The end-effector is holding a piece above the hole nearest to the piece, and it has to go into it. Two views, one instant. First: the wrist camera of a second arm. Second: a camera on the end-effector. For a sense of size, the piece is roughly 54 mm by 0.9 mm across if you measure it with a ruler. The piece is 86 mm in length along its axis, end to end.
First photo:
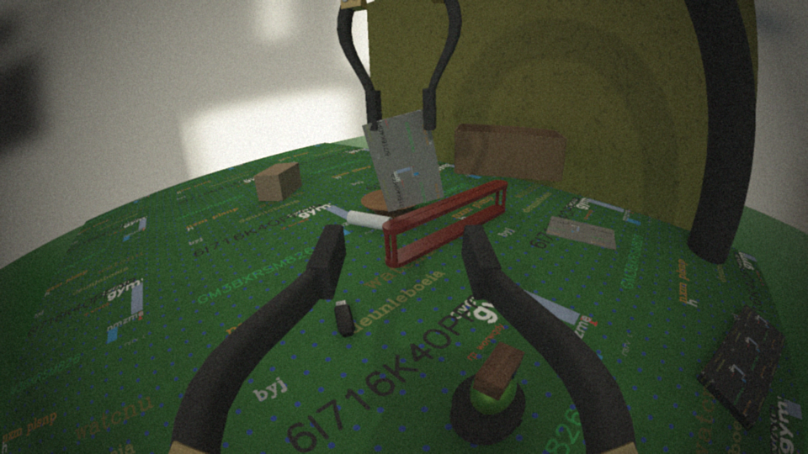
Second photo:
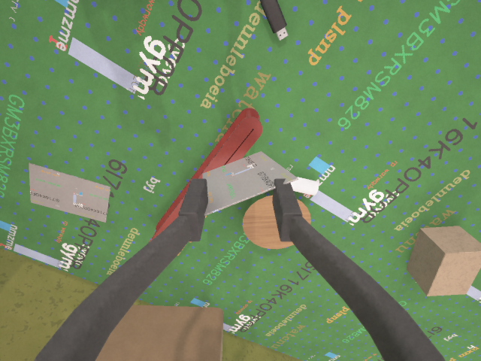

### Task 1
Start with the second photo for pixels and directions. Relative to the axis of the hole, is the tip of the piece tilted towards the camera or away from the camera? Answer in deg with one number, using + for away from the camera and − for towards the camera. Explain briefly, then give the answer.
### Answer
Tip at (232, 162)
50 mm back along its center line: (240, 178)
If it were straight, that would be at (229, 192)
The difference has a component of 13.7 px towards the camera
At about 1.29 px/mm, that's 13.7 / 1.29 = 10.6 mm
Its rear end leans asin(10.6 / 50) = 12° that way, so its tip points away from the camera
Answer: 12
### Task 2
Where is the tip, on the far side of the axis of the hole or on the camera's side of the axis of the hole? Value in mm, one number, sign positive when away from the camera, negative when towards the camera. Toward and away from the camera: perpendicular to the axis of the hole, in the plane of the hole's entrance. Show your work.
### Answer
The second photo: tip at (232, 162), hole at (234, 152)
The first photo: tip at (416, 204), hole at (413, 215)
Let g be the gap along the axis, d the offset away from the second photo's camera, and s the offset to the right in the second photo
s ≈ -1.3 mm
In the second photo it looks 8.5 mm out along the axis: 0.37 g + 0.93 d + 0.01 s = 8.5
In the first photo it looks 10.5 mm out along the axis: 0.91 g + 0.4 d + 0.11 s = 10.5
Solving: g = 9.3 mm, d = 5.5 mm
Answer: 5.5
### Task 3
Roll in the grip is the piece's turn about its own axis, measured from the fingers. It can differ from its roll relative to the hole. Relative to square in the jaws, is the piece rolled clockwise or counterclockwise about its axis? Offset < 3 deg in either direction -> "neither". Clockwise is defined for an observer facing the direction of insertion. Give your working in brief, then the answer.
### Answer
Across its tip, its midline runs from (204, 173) to (259, 152)
Square in the fingers, that would run from (202, 163) to (261, 161)
So it's rolled about 20° counterclockwise
Answer: Counterclockwise
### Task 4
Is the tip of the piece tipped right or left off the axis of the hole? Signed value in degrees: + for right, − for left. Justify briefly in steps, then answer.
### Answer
Tip at (232, 162)
50 mm back along its center line: (240, 178)
If it were straight, that would be at (229, 192)
The difference has a component of 9.8 px right
At about 1.48 px/mm, that's 9.8 / 1.48 = 6.6 mm
Its rear end leans asin(6.6 / 50) = 8° that way, so its tip points left
Answer: -8
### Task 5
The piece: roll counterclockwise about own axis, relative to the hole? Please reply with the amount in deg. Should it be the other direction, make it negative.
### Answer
-34
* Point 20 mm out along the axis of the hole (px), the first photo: (413, 195)
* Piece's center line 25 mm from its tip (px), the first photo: (410, 181)
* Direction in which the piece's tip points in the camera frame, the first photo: [0.23, 0.78, 0.58]
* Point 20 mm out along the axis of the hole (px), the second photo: (233, 162)
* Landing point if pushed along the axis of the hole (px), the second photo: (232, 158)
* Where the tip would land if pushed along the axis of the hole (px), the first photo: (416, 213)
